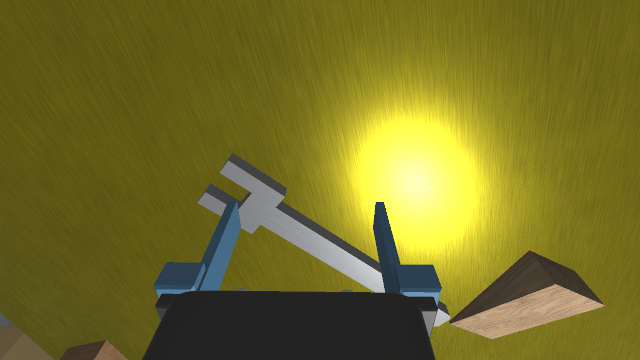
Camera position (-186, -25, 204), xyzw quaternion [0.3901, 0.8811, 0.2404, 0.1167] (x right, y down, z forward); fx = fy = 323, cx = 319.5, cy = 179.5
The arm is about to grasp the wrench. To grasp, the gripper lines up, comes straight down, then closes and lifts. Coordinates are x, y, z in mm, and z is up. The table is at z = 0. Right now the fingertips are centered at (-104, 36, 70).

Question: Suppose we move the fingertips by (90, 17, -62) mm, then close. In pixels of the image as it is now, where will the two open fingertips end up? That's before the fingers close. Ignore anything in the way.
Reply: (211, 243) and (297, 244)

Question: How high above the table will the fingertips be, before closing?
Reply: 7 mm

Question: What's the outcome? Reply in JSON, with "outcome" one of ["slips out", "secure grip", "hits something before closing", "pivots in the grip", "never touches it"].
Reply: {"outcome": "hits something before closing"}

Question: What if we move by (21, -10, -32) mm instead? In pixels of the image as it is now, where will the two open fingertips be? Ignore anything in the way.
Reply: (218, 193) and (331, 194)

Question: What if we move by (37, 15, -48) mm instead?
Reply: (242, 215) and (341, 216)

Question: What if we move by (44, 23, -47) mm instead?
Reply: (245, 227) and (342, 228)

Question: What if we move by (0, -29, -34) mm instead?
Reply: (212, 151) and (332, 151)

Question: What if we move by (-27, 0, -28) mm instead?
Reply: (278, 155) and (403, 155)

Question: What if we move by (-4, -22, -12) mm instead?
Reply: (214, 174) and (348, 174)

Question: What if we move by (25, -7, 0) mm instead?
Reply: (202, 233) and (331, 234)

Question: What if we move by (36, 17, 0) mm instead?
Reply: (228, 265) and (348, 266)
